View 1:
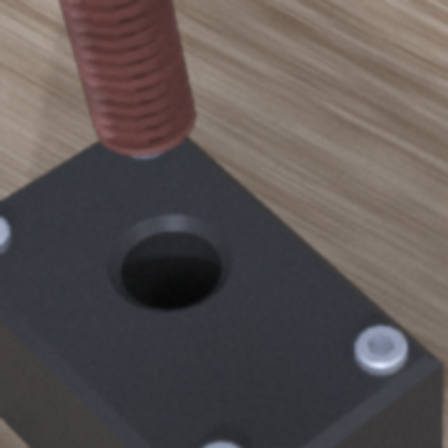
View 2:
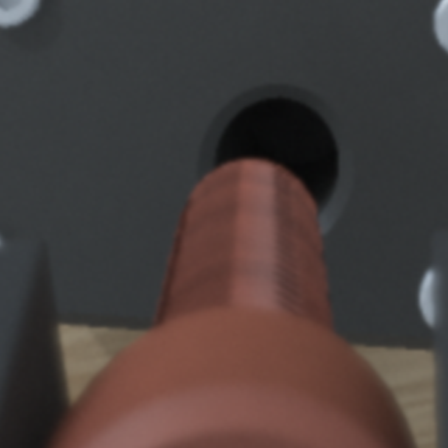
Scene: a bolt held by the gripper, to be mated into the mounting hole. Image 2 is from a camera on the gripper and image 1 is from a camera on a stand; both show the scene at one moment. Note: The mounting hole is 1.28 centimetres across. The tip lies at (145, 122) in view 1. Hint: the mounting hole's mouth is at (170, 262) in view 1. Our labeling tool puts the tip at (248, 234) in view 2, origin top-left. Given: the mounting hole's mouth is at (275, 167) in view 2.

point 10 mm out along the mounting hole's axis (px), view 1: (160, 212)
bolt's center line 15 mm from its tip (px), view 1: (121, 20)
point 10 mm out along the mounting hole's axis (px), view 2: (267, 189)
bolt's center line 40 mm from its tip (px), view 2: (237, 419)
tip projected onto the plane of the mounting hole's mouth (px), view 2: (273, 170)
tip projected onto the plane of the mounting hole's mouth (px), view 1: (172, 262)

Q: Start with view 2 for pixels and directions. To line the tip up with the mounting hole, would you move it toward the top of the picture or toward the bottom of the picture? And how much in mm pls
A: up, 0.3 mm

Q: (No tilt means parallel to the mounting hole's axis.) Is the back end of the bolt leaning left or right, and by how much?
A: Right, 5°

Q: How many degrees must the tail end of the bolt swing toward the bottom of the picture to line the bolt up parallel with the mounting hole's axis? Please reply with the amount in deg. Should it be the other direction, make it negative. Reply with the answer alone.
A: -1

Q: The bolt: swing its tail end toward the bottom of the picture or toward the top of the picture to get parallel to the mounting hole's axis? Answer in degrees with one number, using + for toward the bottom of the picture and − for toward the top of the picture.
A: -1
